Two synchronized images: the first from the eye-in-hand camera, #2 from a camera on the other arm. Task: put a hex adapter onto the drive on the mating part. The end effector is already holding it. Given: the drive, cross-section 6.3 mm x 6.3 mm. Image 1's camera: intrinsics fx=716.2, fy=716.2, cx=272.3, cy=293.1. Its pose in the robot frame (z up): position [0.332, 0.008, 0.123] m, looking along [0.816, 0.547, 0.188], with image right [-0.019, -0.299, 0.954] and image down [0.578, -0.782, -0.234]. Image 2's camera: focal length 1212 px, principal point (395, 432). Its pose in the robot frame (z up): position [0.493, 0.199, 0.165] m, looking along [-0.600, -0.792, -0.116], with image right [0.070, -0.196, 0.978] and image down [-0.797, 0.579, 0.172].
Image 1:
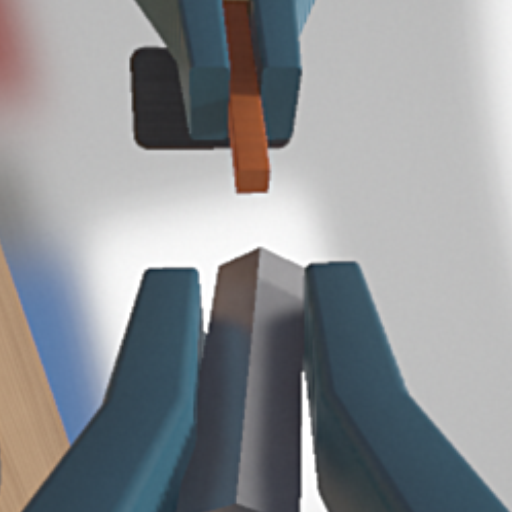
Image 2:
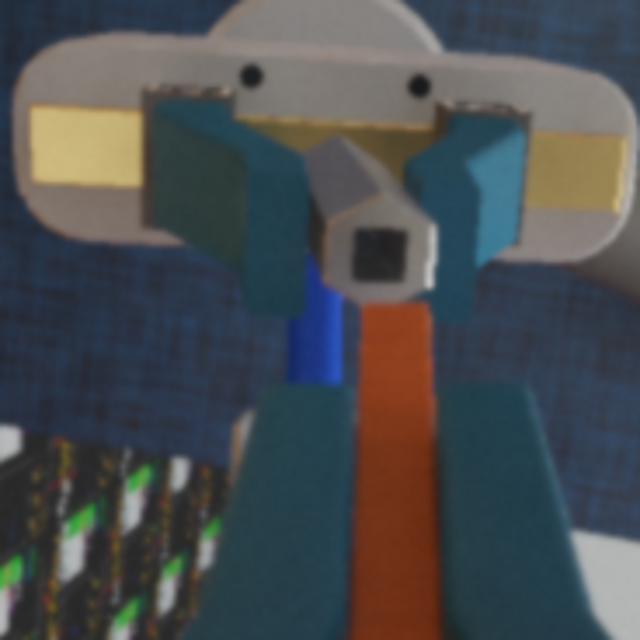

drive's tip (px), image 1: (252, 182)
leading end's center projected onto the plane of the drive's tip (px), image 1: (245, 150)
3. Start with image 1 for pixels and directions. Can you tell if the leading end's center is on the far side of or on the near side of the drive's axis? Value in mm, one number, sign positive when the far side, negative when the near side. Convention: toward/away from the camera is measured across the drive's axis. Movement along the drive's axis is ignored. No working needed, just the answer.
-8.2
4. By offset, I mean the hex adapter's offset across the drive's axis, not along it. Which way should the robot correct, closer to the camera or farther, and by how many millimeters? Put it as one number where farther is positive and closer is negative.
+8.2 mm
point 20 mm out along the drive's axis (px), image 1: (263, 266)
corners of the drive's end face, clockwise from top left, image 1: (236, 170), (271, 169), (268, 193), (235, 194)
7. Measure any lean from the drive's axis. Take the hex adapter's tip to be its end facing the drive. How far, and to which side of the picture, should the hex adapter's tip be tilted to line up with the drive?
7° to the left
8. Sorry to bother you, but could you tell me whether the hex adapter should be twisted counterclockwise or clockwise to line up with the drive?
Clockwise
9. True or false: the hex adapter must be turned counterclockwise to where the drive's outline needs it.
False
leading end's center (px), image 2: (379, 255)
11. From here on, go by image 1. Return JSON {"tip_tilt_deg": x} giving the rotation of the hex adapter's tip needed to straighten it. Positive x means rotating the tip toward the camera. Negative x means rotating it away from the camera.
{"tip_tilt_deg": 16}
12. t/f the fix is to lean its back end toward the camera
false
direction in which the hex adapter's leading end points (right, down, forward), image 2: [0.17, 0.38, -0.91]
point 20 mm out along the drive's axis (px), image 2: (395, 233)
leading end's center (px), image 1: (261, 284)
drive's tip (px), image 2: (395, 331)
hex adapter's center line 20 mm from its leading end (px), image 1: (253, 379)
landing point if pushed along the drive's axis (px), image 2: (376, 398)
